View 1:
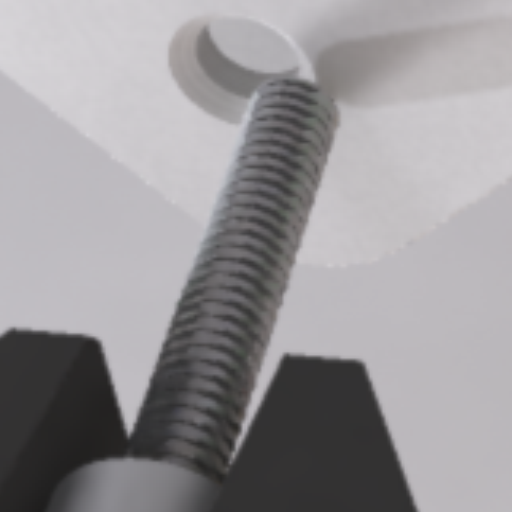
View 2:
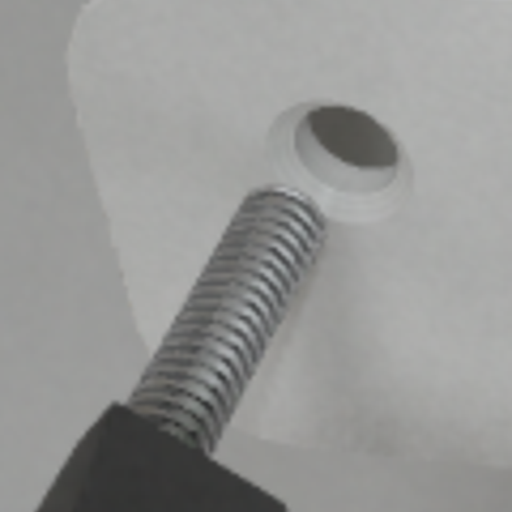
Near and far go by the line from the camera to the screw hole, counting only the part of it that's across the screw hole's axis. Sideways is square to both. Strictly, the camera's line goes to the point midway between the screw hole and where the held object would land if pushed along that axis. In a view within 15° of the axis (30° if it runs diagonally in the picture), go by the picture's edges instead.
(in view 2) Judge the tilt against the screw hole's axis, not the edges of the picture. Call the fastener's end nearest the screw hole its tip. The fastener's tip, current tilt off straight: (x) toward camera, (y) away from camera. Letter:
x
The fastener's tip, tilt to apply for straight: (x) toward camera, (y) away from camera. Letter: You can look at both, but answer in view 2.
y
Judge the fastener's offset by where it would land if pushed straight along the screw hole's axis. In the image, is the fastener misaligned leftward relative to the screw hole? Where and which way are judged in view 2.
Yes
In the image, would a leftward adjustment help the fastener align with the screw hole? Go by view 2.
No
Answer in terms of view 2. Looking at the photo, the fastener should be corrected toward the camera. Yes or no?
Yes
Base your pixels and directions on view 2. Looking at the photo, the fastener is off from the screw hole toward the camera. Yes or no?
No
